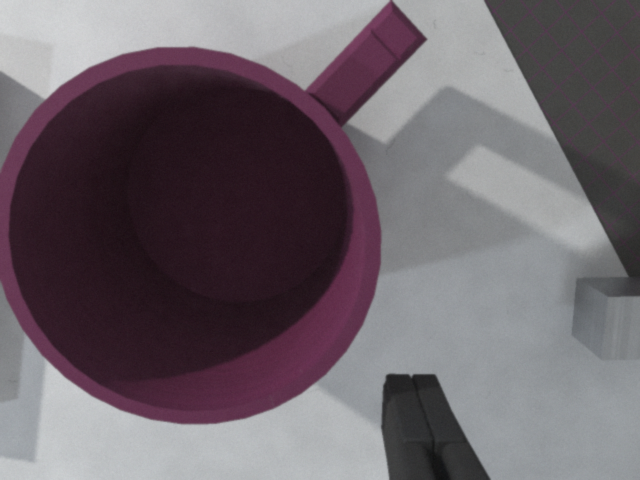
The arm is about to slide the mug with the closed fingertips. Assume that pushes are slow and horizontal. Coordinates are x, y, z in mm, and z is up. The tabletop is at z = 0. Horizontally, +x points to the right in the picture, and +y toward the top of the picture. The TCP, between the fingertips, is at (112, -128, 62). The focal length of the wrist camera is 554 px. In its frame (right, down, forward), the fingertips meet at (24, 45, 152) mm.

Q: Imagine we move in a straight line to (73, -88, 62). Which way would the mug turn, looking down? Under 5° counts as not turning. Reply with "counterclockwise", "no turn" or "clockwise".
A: no turn
